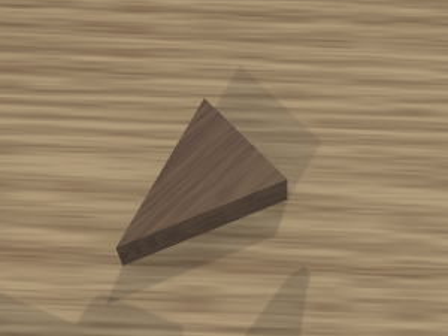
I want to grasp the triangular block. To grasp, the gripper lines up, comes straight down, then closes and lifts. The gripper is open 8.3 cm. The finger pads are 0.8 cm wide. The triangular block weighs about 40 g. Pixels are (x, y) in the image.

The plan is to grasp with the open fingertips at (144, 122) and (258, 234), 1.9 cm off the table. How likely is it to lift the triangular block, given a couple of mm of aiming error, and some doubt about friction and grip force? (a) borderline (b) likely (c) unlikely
b
